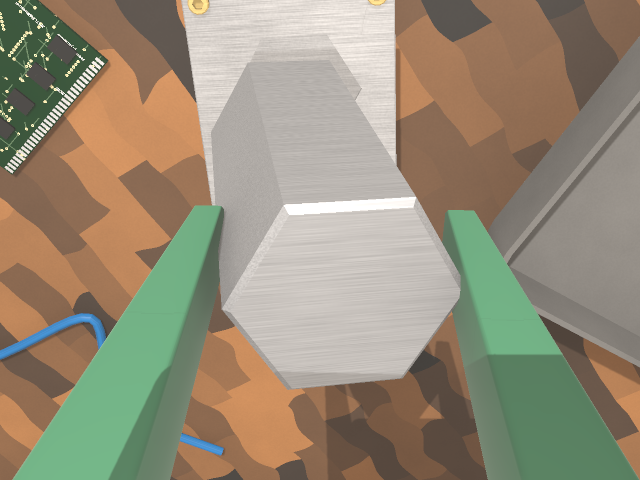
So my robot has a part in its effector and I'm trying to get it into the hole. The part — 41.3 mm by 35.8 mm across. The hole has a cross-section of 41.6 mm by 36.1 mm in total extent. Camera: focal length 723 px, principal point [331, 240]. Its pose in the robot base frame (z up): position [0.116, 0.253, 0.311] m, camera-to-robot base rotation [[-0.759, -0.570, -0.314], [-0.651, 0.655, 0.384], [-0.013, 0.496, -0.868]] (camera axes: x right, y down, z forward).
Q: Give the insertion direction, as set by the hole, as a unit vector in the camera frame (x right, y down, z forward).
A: [0.01, -0.50, 0.87]

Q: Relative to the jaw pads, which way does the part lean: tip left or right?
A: Left

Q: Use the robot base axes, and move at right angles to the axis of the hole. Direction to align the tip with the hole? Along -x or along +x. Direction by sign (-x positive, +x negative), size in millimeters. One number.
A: 3.8

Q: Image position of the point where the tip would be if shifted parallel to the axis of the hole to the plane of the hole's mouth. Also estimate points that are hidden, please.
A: [298, 73]

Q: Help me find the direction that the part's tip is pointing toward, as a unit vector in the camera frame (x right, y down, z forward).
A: [-0.16, -0.47, 0.87]

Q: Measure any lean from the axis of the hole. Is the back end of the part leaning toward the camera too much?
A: Yes

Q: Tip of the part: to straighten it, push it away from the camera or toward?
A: Toward

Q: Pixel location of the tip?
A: [289, 127]

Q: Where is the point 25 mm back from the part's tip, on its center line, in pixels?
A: [301, 162]

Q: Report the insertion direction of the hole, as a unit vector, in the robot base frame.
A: [0.00, 0.00, -1.00]

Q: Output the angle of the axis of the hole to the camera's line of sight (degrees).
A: 18

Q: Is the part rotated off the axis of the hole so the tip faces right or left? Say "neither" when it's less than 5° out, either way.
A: Left

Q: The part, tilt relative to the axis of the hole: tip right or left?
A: Left

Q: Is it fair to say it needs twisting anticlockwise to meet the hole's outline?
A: Yes

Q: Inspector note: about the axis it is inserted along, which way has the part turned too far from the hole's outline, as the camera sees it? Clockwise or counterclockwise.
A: clockwise

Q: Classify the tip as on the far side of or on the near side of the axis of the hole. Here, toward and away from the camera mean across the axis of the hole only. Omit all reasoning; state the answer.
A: Near side

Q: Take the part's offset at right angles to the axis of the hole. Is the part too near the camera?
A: Yes

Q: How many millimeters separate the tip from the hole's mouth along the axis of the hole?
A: 48.3 mm

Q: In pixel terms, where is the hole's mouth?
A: [298, 91]

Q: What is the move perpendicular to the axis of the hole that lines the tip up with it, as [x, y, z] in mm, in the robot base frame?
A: [-3.8, 4.9, 0.0]

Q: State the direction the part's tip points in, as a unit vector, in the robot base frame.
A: [0.12, 0.13, -0.98]
